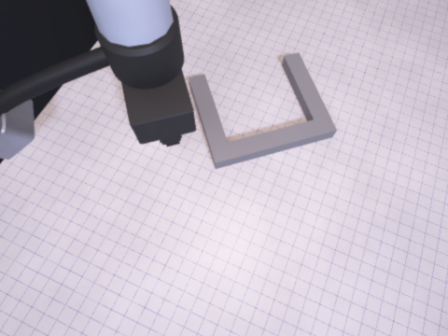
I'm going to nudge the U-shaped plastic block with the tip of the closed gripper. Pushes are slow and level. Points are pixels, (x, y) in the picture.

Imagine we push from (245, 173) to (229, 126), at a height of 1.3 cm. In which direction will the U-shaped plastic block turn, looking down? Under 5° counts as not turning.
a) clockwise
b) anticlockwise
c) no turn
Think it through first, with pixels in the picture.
In the picture, it goes mostly up.
The center of mass is at (263, 117).
The push's line passes left of the center of mass.
Pushing up, left of the center of mass, turns it clockwise.
Answer: a
